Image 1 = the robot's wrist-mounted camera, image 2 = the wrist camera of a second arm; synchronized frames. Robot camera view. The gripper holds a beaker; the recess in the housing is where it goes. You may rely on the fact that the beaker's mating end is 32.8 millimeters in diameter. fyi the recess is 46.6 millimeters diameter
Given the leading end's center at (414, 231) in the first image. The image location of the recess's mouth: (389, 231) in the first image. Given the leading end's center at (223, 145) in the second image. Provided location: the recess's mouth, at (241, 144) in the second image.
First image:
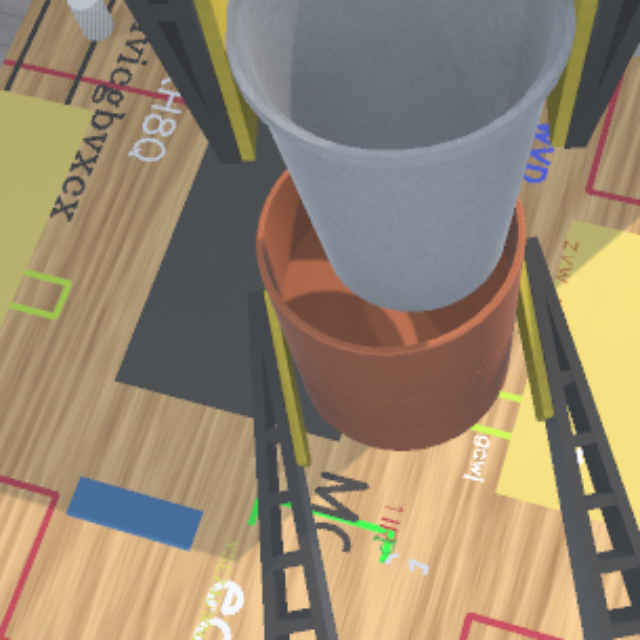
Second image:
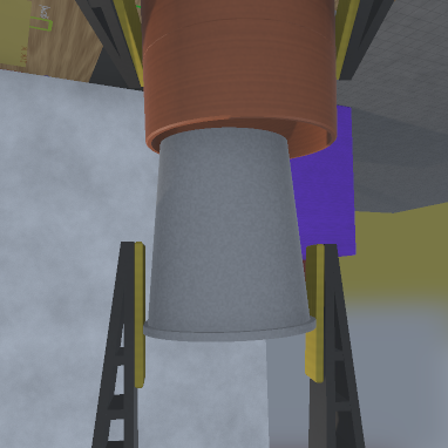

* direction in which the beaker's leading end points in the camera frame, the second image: [-0.03, -1.00, -0.04]
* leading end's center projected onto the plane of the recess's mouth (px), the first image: (414, 231)
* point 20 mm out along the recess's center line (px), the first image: (380, 157)

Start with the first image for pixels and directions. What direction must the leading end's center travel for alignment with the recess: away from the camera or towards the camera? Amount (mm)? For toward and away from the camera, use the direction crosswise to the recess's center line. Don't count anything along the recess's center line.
away, 0.6 mm
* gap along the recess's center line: 0.2 mm
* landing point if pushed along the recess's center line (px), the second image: (223, 144)
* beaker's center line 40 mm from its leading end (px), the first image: (401, 56)
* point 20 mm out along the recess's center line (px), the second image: (243, 221)
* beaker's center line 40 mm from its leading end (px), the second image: (228, 298)
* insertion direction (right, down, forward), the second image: [-0.03, -1.00, -0.04]
